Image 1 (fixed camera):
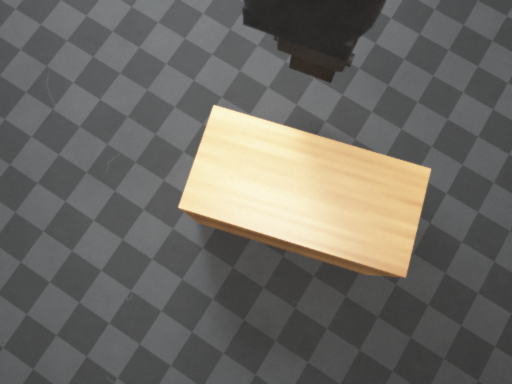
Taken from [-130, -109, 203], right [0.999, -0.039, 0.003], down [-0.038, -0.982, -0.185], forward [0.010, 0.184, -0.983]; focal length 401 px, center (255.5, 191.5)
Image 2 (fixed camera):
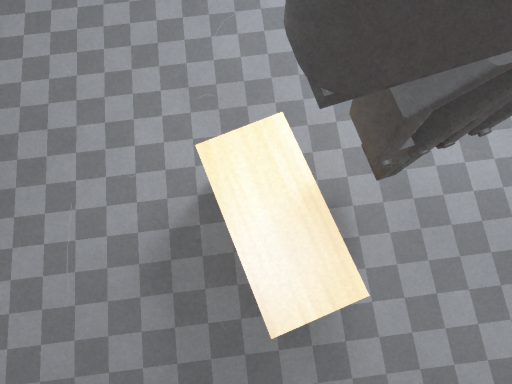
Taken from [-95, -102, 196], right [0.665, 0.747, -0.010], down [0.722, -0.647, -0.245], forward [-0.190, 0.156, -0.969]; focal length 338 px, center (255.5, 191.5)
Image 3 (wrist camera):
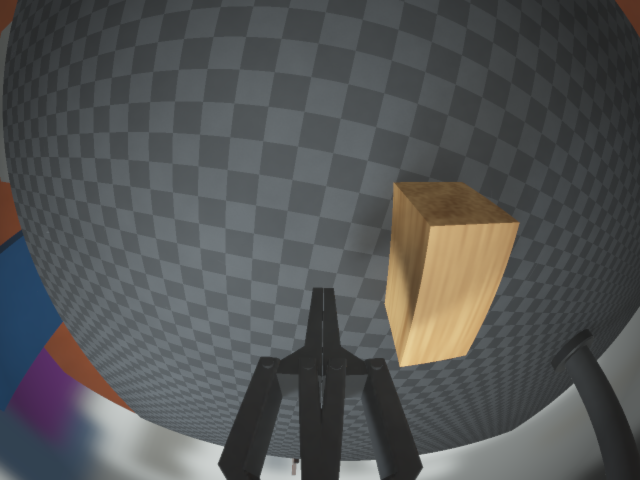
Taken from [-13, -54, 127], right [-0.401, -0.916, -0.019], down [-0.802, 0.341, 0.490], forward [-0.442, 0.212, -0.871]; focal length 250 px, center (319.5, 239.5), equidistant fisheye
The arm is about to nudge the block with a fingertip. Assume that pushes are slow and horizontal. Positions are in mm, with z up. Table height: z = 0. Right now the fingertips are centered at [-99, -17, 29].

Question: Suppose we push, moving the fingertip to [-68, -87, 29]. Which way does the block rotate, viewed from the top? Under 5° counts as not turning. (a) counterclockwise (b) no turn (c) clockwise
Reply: c

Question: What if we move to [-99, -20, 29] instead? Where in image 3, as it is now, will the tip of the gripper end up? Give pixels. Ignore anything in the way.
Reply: [328, 300]

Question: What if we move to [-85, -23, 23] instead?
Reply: [324, 273]
